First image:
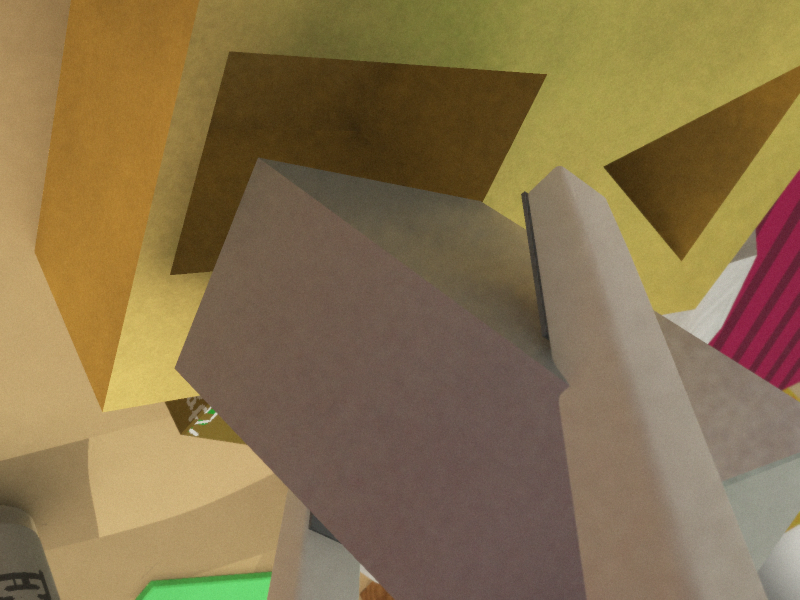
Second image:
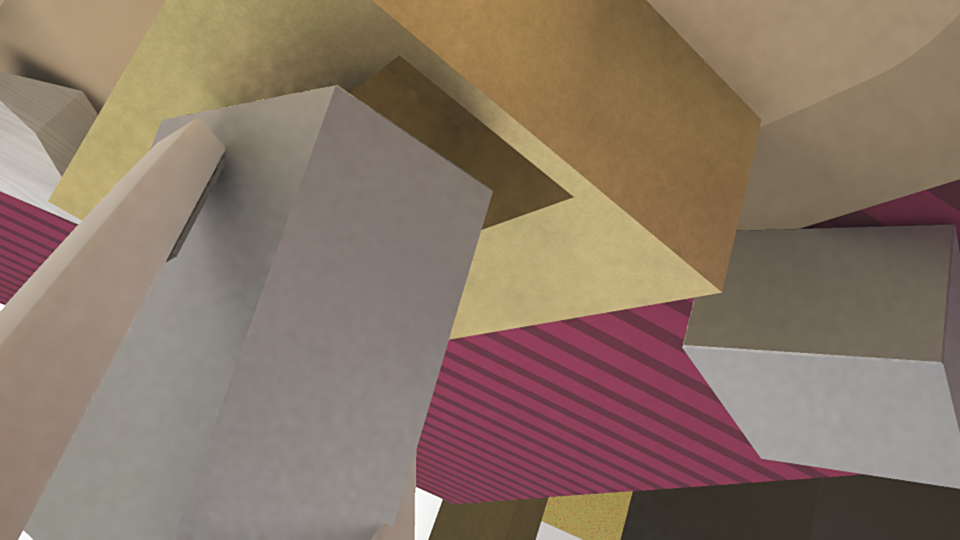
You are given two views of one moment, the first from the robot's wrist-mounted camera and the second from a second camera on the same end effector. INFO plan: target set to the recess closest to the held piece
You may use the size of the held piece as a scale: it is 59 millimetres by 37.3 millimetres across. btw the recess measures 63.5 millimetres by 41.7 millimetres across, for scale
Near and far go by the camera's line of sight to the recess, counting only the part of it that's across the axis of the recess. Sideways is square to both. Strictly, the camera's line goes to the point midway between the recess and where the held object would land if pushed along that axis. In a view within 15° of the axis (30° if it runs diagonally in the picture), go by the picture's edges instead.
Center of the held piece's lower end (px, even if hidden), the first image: (342, 274)
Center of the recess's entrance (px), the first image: (366, 170)
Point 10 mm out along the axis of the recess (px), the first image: (394, 206)
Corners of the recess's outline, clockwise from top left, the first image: (229, 51), (547, 74), (458, 250), (169, 275)
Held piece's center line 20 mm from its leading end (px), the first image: (417, 333)
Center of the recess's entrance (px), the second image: (400, 178)
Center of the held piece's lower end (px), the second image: (319, 151)
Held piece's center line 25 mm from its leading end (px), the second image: (275, 274)
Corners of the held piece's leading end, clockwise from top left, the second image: (165, 118), (337, 84), (490, 188), (308, 193)
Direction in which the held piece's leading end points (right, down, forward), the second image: [0.28, -0.94, 0.22]
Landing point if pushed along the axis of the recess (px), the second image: (334, 124)
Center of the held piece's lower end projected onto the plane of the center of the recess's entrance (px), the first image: (325, 250)
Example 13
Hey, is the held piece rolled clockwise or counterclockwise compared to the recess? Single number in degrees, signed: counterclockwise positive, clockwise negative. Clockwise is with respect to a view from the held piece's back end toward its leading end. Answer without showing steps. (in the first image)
-14
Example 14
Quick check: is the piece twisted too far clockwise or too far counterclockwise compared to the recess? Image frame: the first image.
clockwise
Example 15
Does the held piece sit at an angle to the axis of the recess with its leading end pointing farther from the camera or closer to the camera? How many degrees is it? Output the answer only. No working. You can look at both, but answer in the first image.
1° farther
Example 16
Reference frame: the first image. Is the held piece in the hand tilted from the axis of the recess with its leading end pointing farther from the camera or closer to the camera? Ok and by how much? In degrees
1° farther
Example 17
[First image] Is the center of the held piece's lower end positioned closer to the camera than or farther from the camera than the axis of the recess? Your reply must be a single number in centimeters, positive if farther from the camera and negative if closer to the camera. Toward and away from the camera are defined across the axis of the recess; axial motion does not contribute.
1.08
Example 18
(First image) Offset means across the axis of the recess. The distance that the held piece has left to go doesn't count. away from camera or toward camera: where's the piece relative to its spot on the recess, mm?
away from camera, 10.8 mm
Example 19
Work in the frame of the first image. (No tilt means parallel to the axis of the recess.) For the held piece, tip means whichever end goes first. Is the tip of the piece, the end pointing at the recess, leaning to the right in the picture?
No
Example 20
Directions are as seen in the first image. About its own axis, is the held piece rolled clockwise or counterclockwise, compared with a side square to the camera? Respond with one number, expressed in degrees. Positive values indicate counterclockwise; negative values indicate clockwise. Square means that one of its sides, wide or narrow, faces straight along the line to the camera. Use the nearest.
22
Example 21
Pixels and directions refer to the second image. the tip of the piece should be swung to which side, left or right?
right
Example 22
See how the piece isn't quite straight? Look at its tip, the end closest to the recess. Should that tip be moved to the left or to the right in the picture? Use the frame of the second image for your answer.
Right
